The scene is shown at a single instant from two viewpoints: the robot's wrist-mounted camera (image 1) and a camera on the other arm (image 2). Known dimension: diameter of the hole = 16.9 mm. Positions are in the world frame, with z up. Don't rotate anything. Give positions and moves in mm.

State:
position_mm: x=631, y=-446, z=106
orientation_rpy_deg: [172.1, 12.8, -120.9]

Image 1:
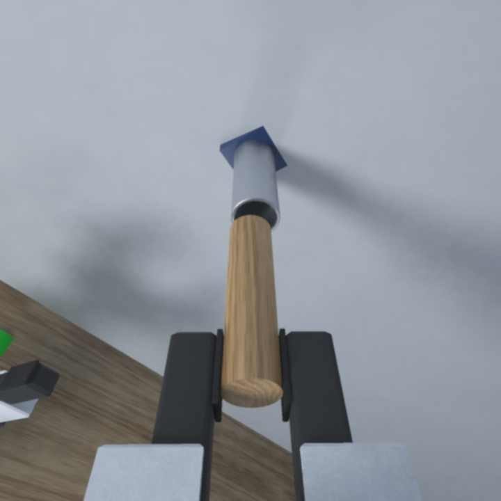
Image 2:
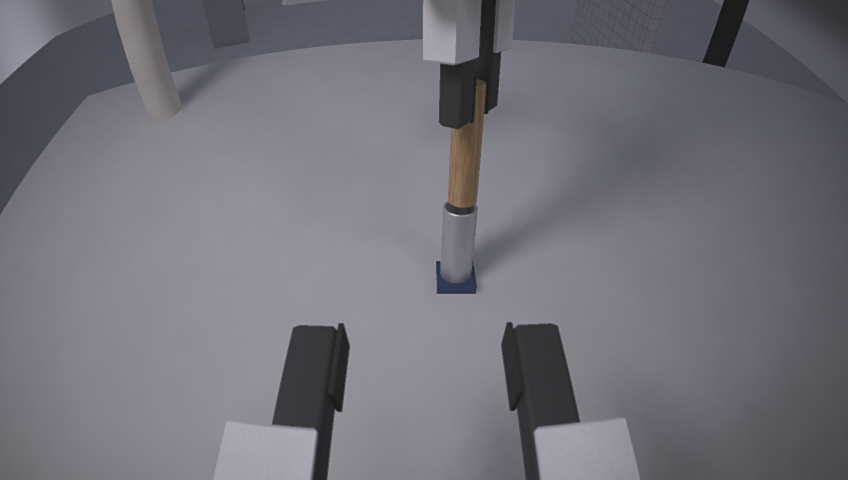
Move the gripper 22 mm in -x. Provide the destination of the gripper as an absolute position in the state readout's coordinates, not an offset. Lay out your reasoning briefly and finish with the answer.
Now at x=631, y=-446, z=106
Move by x=-22, y=0, z=0
x: 631 - 22 = 609
y: -446 + 0 = -446
z: 106 + 0 = 106
=> x=609, y=-446, z=106
